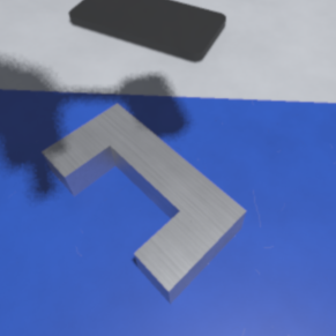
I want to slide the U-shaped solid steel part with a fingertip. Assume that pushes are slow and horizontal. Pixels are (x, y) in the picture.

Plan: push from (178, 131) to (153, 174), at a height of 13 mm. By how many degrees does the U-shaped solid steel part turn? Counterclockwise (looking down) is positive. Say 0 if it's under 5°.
0
